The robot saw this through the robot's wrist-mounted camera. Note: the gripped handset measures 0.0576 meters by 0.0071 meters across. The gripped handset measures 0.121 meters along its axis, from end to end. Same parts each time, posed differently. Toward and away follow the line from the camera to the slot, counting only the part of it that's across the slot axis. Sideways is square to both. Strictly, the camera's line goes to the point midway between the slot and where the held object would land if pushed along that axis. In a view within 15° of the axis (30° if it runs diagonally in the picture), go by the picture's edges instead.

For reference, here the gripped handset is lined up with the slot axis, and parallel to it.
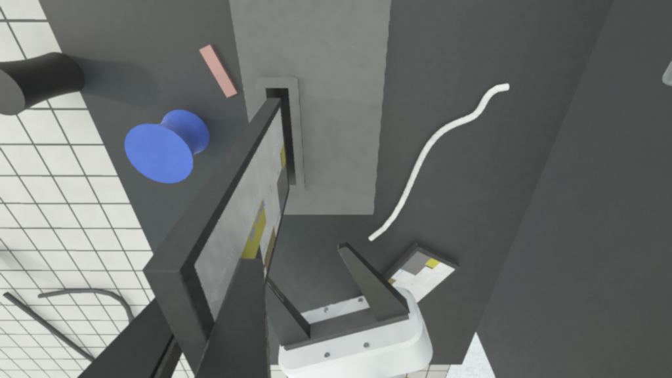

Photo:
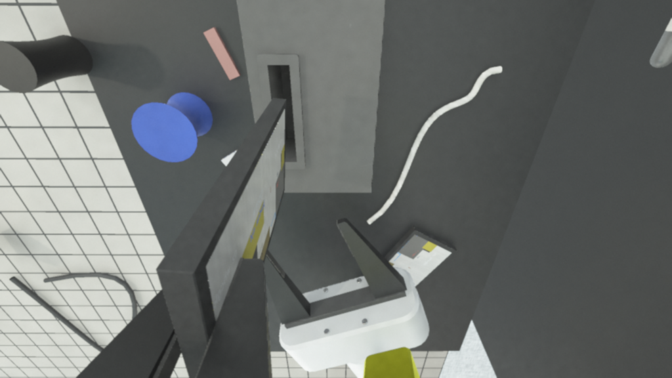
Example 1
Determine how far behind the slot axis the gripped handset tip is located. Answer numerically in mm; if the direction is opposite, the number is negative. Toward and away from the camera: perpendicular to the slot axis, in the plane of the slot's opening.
8.4
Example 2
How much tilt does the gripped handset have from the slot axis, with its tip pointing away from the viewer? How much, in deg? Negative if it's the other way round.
0
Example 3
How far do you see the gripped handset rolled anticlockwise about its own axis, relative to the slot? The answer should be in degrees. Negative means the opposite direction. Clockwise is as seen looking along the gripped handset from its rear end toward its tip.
-6

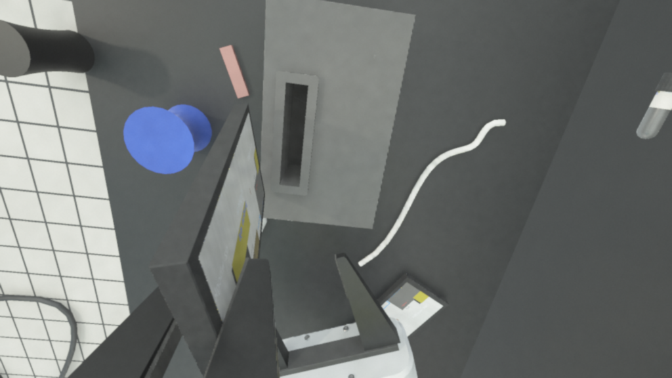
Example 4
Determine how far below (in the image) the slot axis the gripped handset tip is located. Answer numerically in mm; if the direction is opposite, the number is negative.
6.3
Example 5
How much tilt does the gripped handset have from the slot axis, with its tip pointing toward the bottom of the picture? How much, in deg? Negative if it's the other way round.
-7
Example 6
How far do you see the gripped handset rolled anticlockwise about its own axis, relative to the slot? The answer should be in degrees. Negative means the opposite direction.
10

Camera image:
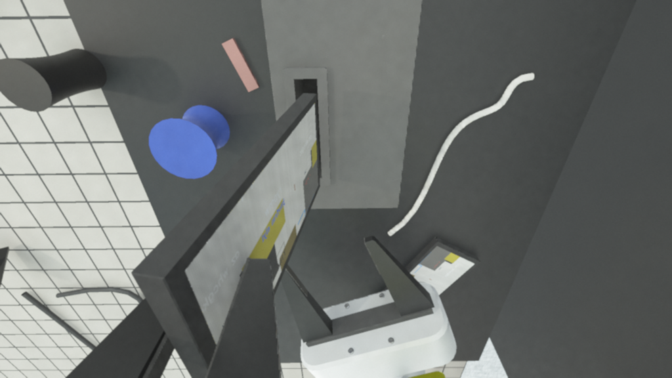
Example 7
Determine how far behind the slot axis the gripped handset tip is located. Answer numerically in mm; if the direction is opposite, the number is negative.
0.9
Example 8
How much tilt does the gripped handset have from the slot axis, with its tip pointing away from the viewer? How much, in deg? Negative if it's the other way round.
-4
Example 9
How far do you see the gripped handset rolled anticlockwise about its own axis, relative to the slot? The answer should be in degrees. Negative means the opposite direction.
-1

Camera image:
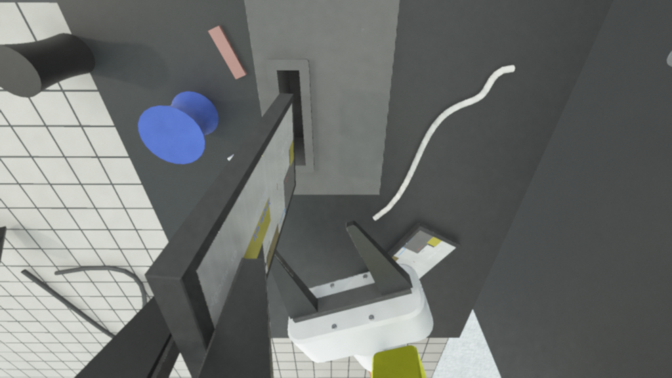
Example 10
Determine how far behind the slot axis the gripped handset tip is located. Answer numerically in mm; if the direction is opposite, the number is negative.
3.6
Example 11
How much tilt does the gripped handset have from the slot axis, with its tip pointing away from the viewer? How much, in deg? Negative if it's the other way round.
1
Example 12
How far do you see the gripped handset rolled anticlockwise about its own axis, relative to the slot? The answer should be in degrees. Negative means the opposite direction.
-3

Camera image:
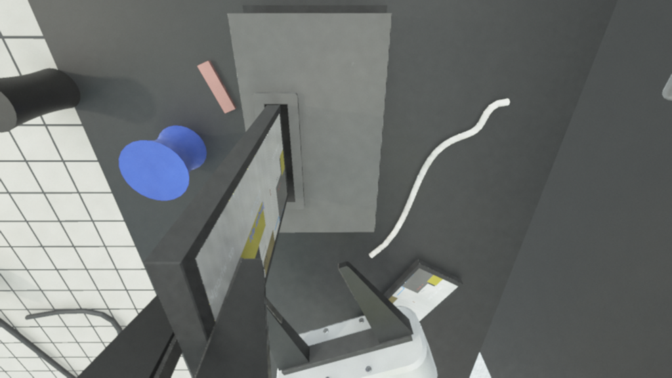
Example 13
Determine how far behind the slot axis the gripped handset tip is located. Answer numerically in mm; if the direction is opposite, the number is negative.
-2.1
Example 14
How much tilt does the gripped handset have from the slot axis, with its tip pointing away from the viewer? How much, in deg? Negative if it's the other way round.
0
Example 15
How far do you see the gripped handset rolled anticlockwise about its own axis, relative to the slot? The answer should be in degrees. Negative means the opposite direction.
0

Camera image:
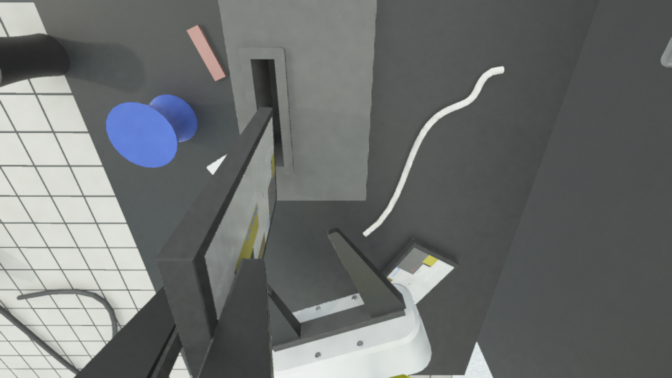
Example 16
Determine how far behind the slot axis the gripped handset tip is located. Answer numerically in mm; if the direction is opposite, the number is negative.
16.9
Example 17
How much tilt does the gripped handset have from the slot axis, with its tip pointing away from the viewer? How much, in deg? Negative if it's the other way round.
2
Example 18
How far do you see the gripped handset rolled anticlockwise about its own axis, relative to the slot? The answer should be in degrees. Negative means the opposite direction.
-3

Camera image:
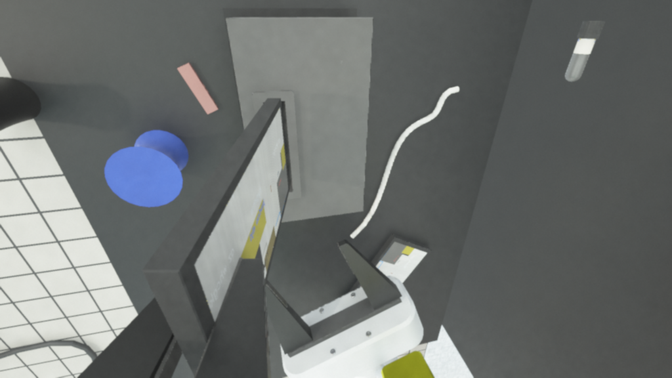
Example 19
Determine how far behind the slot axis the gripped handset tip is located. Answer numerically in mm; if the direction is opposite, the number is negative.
-8.9
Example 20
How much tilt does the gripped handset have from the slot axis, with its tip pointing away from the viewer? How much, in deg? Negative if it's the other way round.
-1
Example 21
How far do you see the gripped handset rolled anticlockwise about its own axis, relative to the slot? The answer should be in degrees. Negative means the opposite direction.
0
